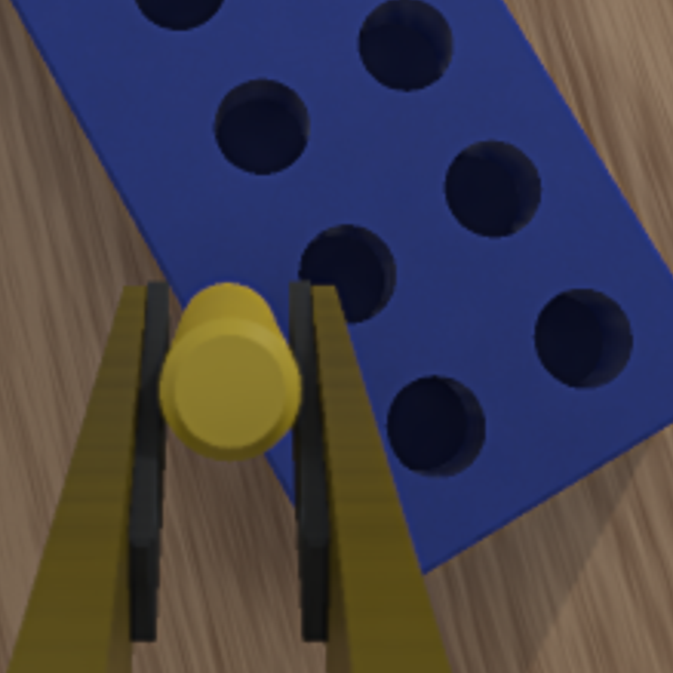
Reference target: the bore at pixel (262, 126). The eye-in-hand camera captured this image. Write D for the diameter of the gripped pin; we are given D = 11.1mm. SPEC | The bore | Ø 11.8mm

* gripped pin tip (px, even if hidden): (227, 330)
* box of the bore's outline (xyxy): [214, 79, 309, 174]
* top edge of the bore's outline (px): (261, 78)
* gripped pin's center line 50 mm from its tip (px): (229, 367)
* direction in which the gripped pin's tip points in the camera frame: [0.00, 0.14, 0.99]
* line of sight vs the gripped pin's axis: 4°
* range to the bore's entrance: 22.8 cm

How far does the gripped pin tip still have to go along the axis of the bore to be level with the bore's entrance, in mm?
Can't tell exactly when looking along the axis: roughly 0 to 10 mm. A look from the side would settle it.
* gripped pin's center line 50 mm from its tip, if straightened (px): (227, 320)
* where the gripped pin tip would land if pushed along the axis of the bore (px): (227, 331)

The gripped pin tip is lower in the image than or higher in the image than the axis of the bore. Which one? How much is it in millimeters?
lower, 24.5 mm

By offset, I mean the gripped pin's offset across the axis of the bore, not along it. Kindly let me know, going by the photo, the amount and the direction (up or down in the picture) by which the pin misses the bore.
Down, 24.5 mm

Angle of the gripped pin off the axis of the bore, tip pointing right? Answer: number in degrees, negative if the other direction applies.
0

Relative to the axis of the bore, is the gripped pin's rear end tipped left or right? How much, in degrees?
0°

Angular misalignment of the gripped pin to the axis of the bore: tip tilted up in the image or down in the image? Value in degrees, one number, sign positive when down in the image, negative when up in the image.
-5

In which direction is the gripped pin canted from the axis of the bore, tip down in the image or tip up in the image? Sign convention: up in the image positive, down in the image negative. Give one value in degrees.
5
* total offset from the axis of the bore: 24.8 mm
